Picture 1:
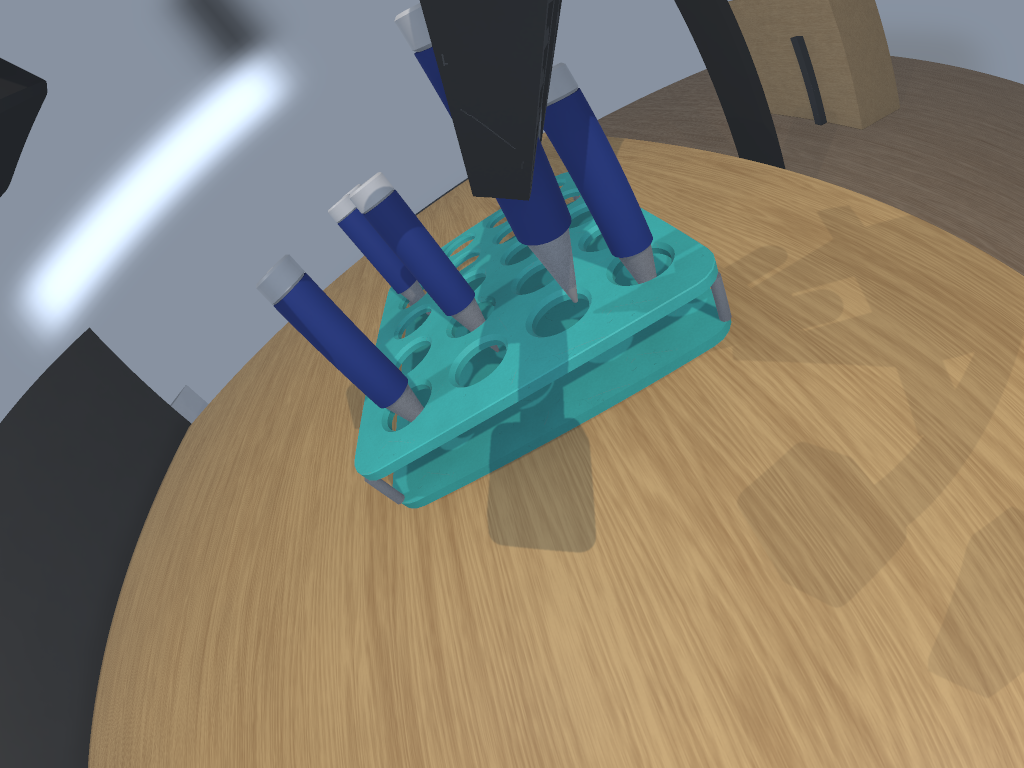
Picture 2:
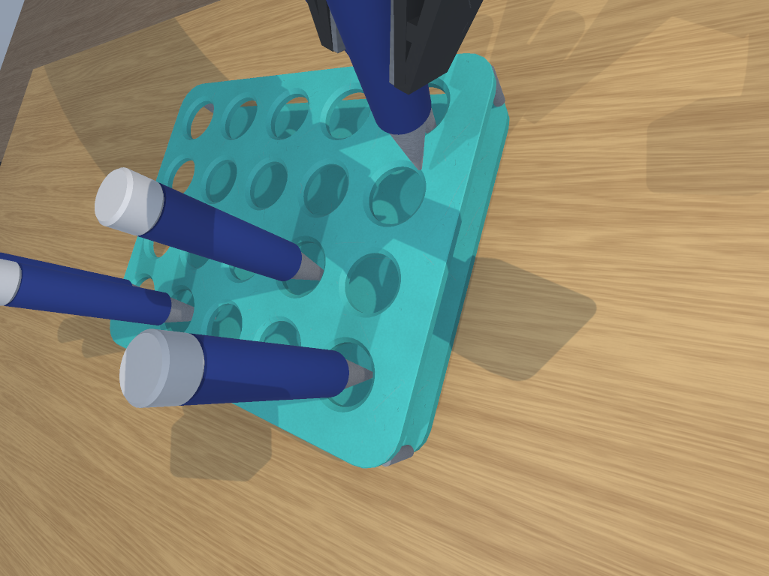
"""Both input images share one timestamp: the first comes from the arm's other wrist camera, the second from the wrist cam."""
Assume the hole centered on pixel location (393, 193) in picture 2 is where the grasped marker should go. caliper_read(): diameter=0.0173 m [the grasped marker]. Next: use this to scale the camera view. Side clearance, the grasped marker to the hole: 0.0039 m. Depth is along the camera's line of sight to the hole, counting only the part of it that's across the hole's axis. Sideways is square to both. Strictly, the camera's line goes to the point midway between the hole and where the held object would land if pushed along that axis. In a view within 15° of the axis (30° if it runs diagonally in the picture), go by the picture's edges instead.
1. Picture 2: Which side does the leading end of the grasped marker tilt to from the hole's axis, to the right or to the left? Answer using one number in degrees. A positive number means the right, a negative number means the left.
-12
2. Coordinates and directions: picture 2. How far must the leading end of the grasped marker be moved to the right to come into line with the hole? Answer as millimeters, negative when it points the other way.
-14
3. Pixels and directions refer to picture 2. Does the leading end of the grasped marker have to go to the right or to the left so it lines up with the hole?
left
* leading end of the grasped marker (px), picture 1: (575, 300)
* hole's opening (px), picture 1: (557, 310)
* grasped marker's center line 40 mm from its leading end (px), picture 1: (535, 209)
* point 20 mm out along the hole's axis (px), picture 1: (532, 271)
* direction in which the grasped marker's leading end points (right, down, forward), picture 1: [0.38, 0.51, 0.77]
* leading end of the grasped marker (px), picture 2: (419, 168)
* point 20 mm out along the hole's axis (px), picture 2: (368, 170)
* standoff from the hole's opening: 8 mm
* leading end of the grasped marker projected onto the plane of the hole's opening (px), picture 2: (427, 177)
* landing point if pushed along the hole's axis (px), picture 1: (585, 317)
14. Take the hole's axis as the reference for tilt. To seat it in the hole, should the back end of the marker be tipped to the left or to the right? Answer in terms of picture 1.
left
